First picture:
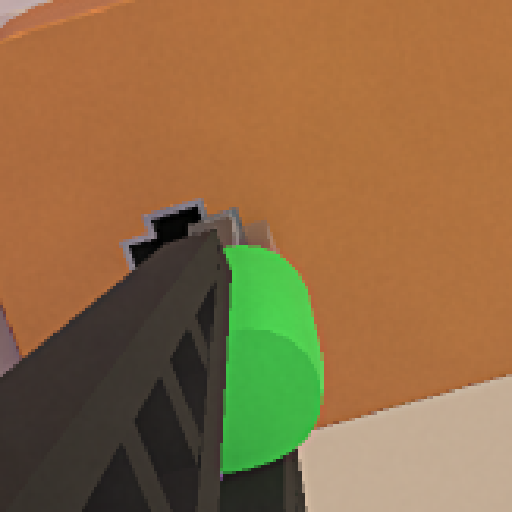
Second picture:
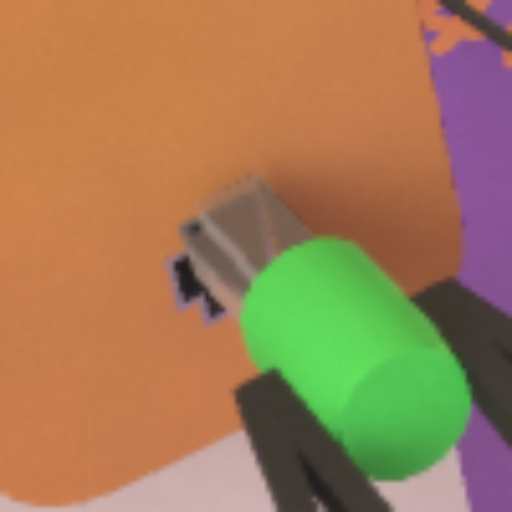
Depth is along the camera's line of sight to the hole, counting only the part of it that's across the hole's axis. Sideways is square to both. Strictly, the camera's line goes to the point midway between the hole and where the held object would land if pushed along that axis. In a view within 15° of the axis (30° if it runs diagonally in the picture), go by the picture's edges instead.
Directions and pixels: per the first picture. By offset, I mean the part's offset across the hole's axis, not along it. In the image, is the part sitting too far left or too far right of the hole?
Right

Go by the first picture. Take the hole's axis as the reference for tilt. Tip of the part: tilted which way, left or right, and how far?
2° to the left
